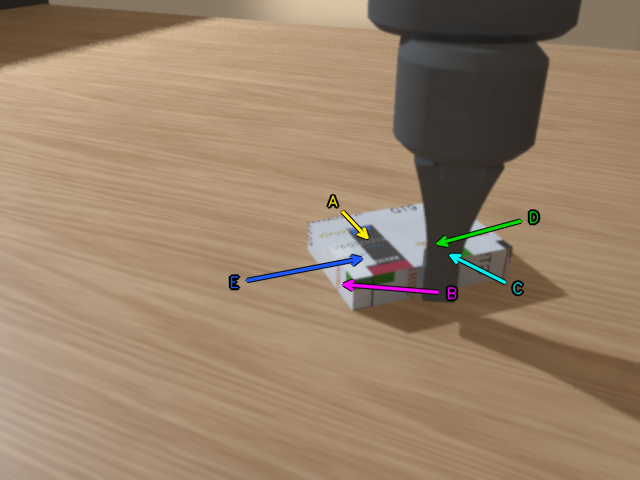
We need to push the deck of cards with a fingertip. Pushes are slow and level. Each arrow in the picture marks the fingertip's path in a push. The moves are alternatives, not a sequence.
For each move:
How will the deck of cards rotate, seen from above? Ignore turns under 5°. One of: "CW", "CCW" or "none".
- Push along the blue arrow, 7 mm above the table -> none
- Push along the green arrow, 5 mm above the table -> none
